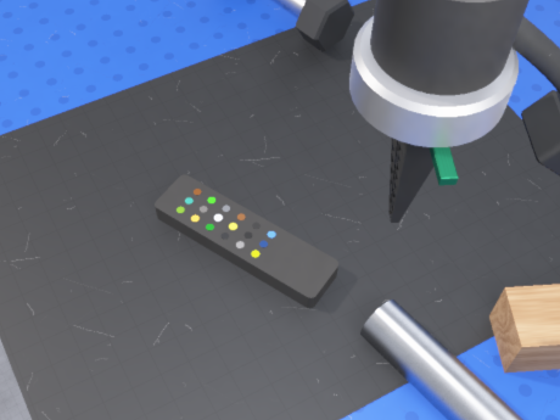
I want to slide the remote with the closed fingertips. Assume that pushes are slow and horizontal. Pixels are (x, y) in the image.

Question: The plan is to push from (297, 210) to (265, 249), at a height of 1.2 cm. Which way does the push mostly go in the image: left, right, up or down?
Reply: down

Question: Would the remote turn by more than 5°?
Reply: Yes.
